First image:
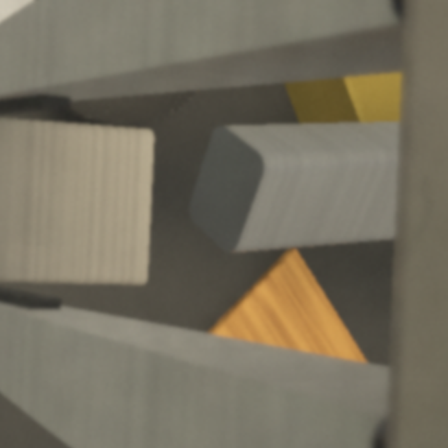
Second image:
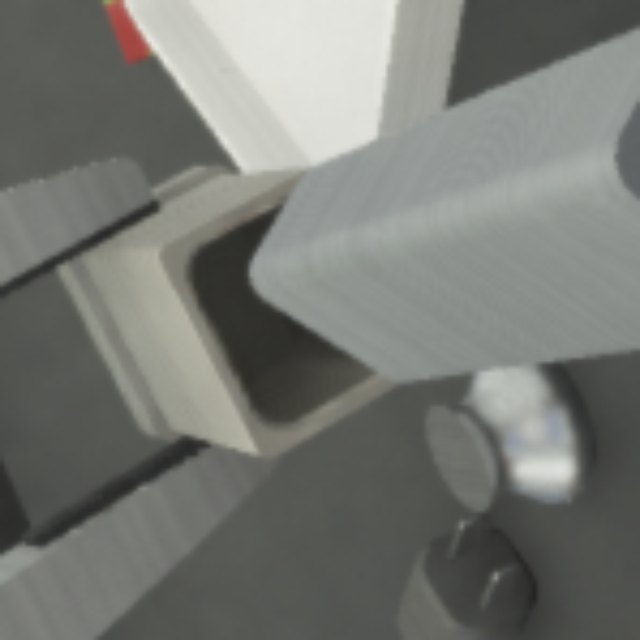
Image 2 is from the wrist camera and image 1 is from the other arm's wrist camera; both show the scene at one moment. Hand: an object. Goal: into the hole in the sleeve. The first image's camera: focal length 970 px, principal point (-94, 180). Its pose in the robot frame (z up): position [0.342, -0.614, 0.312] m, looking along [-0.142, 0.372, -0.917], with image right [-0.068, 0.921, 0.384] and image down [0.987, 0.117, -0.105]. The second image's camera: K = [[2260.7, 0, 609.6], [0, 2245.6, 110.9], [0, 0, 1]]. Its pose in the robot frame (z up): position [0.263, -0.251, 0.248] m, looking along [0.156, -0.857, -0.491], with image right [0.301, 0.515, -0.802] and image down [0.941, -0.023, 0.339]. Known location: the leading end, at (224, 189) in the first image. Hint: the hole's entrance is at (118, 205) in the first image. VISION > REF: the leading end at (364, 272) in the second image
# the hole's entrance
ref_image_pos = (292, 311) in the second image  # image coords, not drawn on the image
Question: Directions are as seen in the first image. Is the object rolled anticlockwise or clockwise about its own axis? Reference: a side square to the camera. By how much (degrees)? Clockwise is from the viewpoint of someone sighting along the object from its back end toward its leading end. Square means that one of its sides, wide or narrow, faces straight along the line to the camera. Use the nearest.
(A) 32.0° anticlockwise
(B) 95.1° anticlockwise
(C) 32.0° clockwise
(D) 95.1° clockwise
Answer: A

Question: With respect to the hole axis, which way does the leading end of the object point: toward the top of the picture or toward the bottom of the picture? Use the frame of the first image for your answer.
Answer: Down

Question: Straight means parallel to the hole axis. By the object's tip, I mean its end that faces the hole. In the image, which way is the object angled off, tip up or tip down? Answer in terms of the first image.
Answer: Tip down

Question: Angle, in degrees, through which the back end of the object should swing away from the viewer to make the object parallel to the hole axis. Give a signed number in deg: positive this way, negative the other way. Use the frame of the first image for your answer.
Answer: -2.9

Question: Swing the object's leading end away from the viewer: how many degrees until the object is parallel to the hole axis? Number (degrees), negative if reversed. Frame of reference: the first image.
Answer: 2.9

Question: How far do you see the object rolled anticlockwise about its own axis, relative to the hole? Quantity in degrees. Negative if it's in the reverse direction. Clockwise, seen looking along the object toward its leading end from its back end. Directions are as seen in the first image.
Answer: 29.4

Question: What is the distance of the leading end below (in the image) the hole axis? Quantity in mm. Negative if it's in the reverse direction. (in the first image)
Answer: -4.5

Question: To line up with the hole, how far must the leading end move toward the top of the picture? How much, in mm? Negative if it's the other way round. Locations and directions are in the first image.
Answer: -4.5

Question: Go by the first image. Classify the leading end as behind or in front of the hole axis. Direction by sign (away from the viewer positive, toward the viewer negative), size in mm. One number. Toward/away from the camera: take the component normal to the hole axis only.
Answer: 2.3

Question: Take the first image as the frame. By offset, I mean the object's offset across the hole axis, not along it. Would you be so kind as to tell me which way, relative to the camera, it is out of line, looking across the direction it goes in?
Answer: Away from the camera

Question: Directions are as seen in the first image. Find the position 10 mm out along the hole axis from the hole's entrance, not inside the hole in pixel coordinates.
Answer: (162, 207)

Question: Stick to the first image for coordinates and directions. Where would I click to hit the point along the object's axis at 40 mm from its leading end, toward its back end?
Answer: (372, 181)

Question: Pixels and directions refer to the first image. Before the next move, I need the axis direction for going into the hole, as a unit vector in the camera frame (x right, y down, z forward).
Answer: [-0.95, -0.05, -0.31]

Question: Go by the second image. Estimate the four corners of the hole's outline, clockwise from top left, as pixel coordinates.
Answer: (180, 258), (313, 187), (400, 362), (271, 437)

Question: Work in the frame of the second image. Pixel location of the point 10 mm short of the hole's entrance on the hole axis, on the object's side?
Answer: (319, 313)

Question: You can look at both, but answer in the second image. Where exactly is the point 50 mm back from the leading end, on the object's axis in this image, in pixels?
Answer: (550, 221)

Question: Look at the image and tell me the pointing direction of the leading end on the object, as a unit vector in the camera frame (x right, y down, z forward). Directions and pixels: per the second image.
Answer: [-0.43, 0.16, 0.89]

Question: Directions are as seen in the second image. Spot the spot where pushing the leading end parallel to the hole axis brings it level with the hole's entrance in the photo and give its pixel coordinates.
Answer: (291, 269)

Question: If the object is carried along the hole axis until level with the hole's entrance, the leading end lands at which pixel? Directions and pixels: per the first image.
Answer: (113, 182)
